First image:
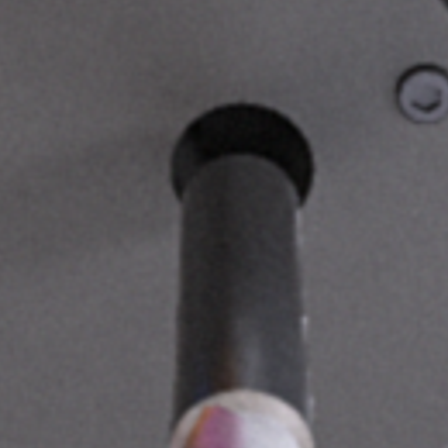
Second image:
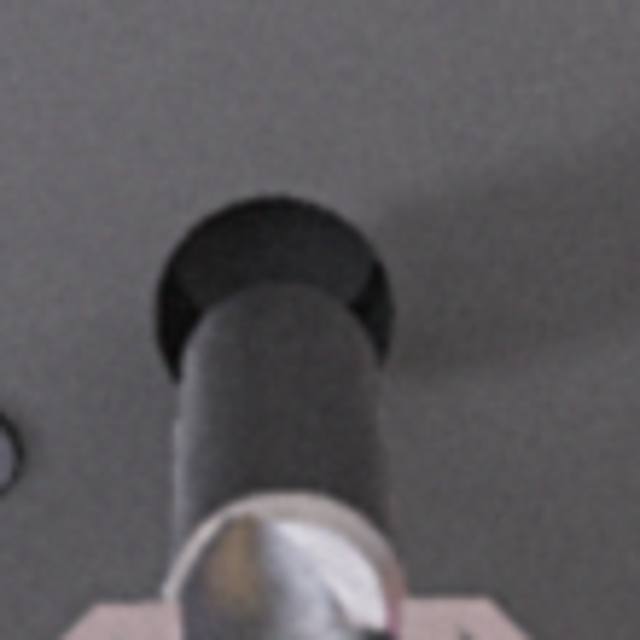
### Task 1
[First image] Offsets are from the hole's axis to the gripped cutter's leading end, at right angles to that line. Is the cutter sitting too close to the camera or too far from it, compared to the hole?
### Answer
Too close
